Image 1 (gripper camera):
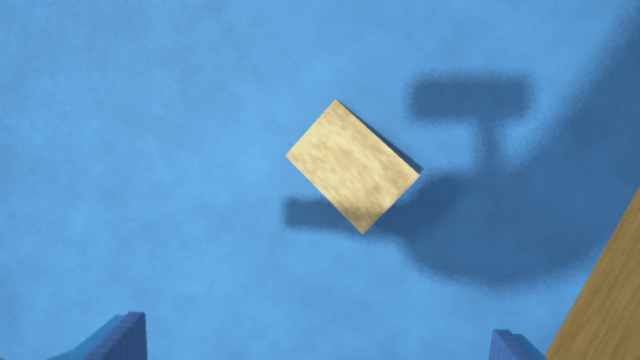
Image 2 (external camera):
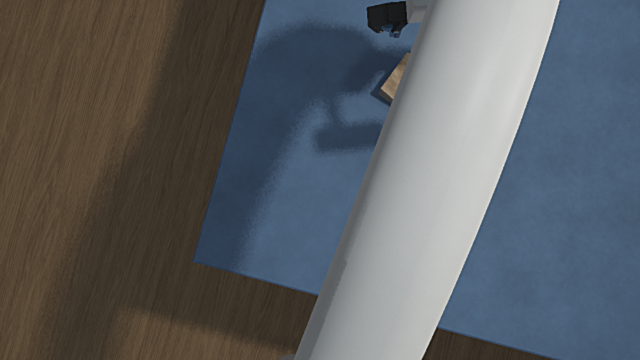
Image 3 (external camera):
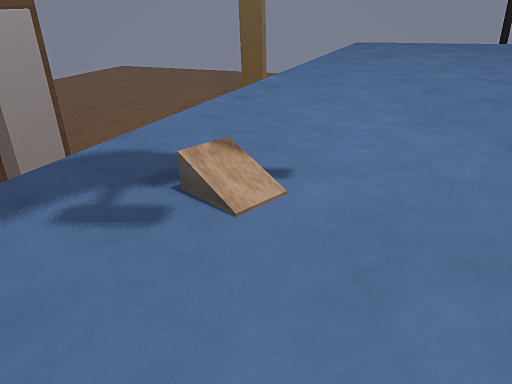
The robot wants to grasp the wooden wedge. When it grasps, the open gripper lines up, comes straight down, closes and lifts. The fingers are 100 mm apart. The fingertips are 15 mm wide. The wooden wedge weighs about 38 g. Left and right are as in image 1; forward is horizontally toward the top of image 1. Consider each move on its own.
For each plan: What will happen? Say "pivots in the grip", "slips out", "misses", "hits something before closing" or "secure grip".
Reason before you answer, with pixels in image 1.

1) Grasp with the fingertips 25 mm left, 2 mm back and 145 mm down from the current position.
Open fingertips: (211, 212) and (360, 219)
Their height above the table: 17 mm
Way in: a finger hits the wooden wedge at (369, 222).
Answer: hits something before closing

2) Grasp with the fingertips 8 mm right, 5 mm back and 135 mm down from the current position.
Open fingertips: (257, 220) and (412, 228)
Their height above the table: 27 mm
Way in: clear.
The fingers overlap it by 5 mm from their tips.
They meet a corner or a slope.
That's too steep for friction to hold.
Answer: slips out
